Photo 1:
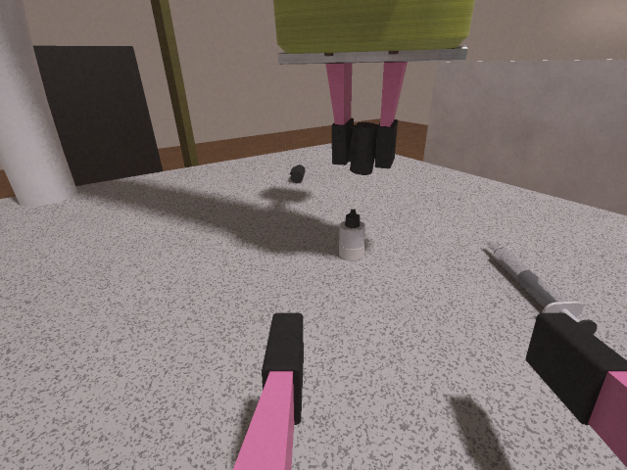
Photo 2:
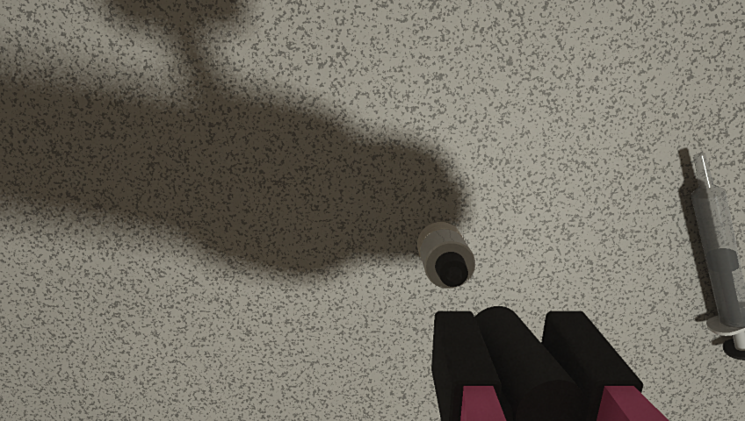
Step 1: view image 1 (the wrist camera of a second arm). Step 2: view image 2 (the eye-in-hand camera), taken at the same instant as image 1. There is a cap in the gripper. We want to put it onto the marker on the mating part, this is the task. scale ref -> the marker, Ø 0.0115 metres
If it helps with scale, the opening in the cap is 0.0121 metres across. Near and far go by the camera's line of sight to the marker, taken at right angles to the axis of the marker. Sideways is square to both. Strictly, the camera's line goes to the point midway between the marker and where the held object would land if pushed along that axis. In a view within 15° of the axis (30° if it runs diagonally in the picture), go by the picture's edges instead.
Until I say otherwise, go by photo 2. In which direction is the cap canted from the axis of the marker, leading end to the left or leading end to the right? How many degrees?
left, 5 deg
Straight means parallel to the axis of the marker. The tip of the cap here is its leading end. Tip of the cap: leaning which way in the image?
Left
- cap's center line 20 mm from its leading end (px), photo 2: (527, 377)
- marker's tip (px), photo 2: (456, 279)
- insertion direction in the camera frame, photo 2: [0.00, -0.26, 0.97]
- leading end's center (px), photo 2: (493, 329)
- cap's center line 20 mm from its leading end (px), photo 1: (365, 141)
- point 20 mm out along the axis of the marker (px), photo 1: (354, 183)
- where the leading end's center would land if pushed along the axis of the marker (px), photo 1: (358, 211)
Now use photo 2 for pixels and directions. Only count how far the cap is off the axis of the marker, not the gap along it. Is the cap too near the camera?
No
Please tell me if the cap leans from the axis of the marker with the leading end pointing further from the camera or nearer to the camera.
nearer
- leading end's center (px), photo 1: (360, 171)
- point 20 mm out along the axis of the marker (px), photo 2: (469, 307)
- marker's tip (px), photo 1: (353, 209)
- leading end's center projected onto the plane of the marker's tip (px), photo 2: (469, 284)
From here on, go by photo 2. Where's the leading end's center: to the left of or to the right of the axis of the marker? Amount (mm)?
right, 3.4 mm
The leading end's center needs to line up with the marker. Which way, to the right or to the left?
left
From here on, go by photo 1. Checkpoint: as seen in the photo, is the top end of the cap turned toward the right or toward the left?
right
